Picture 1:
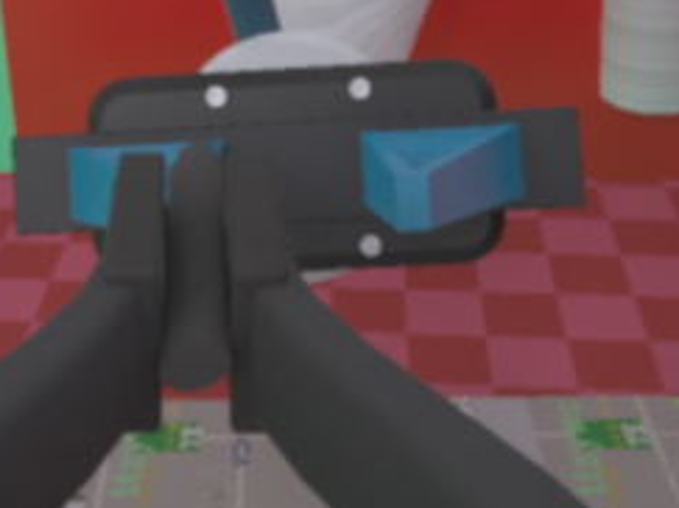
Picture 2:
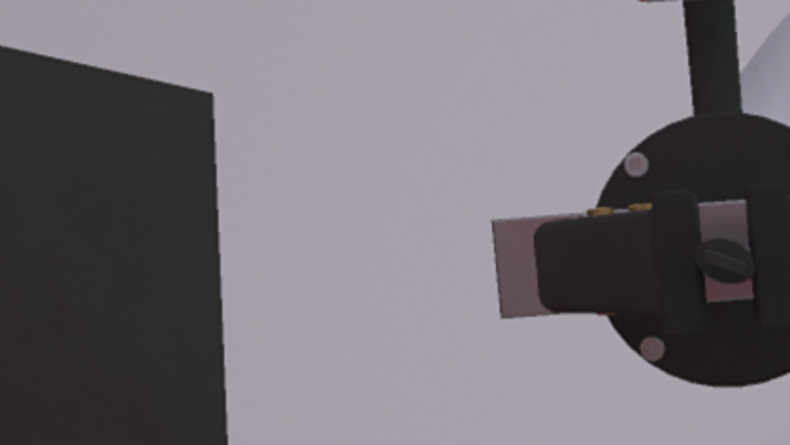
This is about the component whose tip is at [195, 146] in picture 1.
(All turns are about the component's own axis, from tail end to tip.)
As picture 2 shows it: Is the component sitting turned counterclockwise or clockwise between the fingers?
Clockwise
